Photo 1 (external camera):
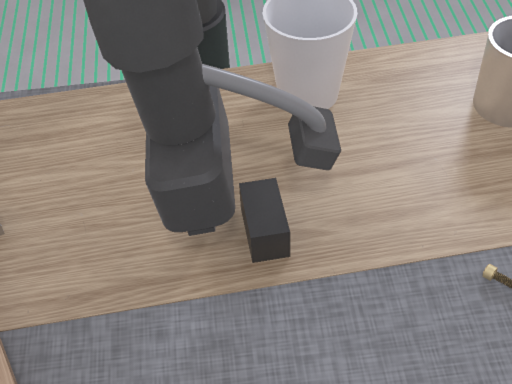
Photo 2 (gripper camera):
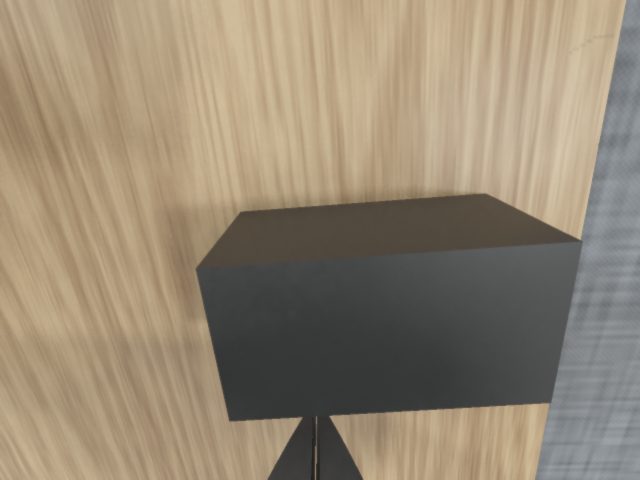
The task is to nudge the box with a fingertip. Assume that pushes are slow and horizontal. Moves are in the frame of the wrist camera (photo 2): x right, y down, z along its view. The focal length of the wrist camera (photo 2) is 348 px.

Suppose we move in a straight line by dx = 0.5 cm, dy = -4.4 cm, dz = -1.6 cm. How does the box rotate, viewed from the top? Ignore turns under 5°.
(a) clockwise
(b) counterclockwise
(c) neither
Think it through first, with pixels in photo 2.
The push goes from [316, 422] to [336, 273].
In photo 2, it goes mostly up.
The center of mass is at [373, 293]. Projected to the push's height, it's at [370, 283].
The push's line passes left of the center of mass.
Pushing up, left of the center of mass, turns it clockwise.
Answer: a

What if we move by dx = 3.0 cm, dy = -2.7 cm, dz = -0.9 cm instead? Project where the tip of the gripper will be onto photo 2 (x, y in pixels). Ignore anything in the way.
[432, 338]

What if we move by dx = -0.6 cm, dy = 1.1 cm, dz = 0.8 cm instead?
[298, 445]

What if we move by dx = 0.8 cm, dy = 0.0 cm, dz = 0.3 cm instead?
[342, 417]
